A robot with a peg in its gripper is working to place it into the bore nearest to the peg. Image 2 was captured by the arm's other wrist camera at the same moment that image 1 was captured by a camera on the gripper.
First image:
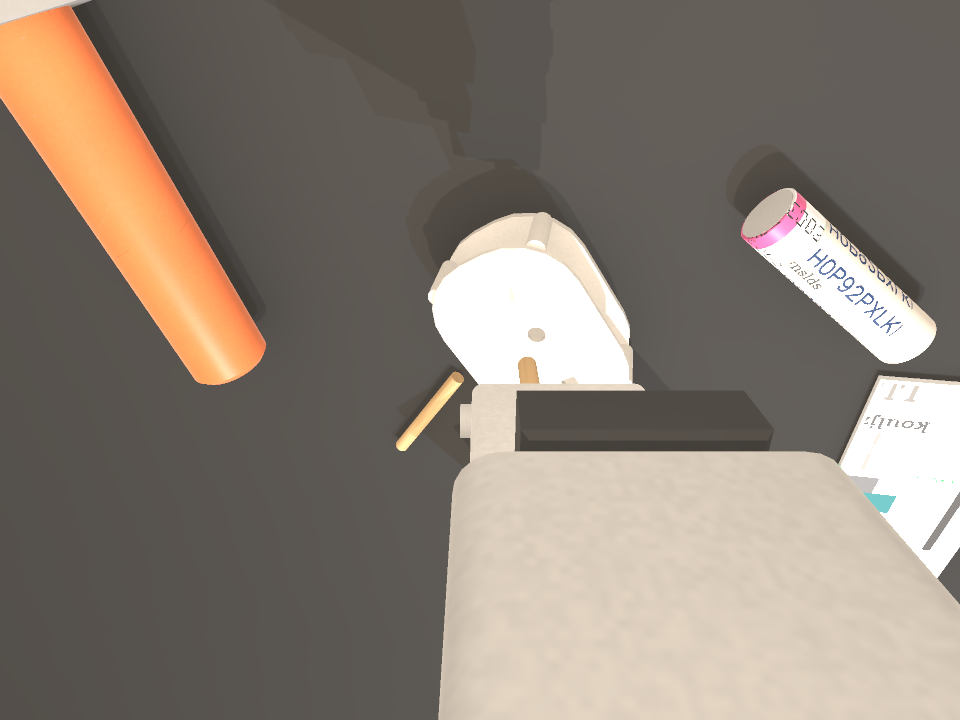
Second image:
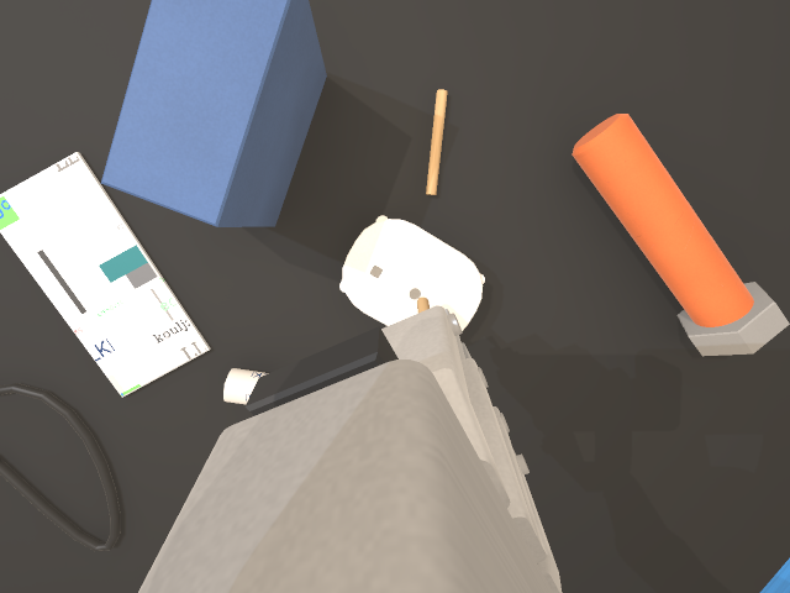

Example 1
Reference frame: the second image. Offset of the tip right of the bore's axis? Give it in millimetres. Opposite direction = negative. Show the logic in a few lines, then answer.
Tip at (422,302), bore at (415,294)
Gap along the axis ≈ 13.5 mm
Pushed straight in, it lands at (417,295)
Its miss has a component of 2.6 px right
Scale that way ≈ 2.49 px/mm
Offset = 2.6 / 2.49 = 1.0 mm
Final answer: +1.0
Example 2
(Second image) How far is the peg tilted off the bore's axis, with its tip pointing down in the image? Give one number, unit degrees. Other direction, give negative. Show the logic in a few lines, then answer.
Tip at (422,302)
10 mm back along its center line: (424,315)
If it were straight, that would be at (427,307)
The difference has a component of 8.0 px down in the image
At about 2.86 px/mm, that's 8.0 / 2.86 = 2.8 mm
Its tail end leans asin(2.8 / 10) = 16° that way, so its tip points up in the image
Final answer: -16
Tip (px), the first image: (527,364)
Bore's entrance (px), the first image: (536,335)
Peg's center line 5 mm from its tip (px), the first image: (528,374)
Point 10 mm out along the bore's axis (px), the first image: (531,359)
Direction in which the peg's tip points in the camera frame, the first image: [0.00, -0.44, 0.90]
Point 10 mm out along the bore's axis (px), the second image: (418,298)
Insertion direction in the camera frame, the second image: [-0.08, -0.17, 0.98]
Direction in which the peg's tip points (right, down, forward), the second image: [0.00, -0.44, 0.90]
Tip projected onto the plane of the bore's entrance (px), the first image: (534,331)
